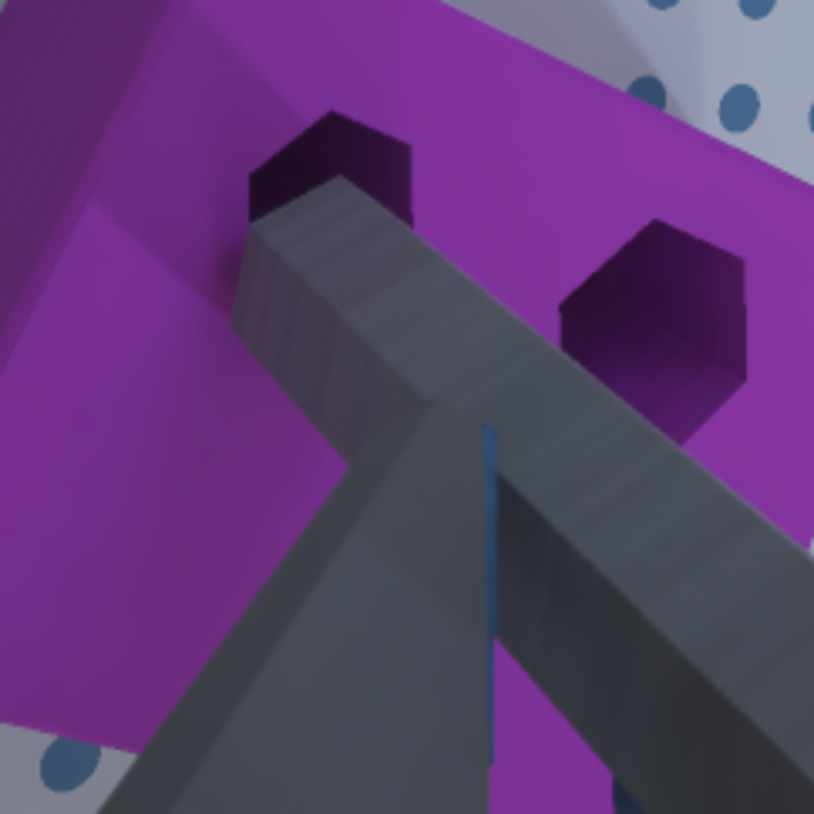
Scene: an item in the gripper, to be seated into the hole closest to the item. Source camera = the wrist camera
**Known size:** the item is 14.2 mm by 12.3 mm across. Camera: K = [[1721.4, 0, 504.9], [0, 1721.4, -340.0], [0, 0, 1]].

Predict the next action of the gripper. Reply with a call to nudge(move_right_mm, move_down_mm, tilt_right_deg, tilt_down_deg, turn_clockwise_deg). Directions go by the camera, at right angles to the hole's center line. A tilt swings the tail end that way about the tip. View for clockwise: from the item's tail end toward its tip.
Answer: nudge(1.9, -3.6, -1, -3, -12)
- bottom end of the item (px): (321,275)
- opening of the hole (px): (333,209)
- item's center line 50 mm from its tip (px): (767,706)
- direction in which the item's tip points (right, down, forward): [-0.49, -0.07, 0.87]
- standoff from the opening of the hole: 0.26 cm
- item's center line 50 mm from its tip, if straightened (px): (749,658)
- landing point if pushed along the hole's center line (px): (307,263)
